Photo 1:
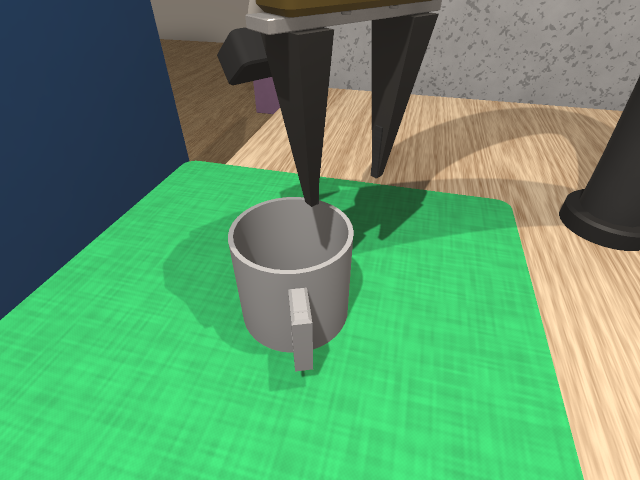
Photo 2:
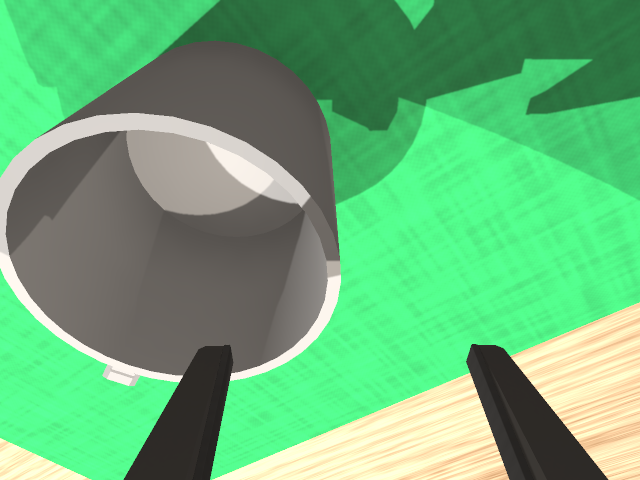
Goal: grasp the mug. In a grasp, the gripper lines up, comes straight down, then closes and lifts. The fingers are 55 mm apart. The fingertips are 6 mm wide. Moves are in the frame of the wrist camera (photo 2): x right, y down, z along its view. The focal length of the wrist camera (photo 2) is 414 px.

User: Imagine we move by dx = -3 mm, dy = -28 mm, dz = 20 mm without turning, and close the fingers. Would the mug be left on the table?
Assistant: No

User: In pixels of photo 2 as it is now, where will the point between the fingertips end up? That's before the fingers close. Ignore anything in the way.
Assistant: [334, 233]

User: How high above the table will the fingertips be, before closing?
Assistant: 69 mm

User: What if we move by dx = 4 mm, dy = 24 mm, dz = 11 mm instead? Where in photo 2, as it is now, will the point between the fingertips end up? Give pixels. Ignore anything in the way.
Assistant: [363, 431]

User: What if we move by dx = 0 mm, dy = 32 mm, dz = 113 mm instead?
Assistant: [334, 355]
